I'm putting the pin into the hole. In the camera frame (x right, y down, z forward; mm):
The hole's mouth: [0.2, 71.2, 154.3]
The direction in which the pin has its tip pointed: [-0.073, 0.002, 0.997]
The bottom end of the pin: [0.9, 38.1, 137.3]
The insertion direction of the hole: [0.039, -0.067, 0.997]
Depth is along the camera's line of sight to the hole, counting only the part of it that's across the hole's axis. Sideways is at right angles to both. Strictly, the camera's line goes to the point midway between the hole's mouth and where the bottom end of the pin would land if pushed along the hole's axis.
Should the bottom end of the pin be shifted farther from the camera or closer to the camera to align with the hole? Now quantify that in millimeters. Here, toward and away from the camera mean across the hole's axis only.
34 mm farther

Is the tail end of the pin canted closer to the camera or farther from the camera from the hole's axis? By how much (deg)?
4 deg closer

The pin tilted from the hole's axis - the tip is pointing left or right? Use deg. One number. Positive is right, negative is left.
-6
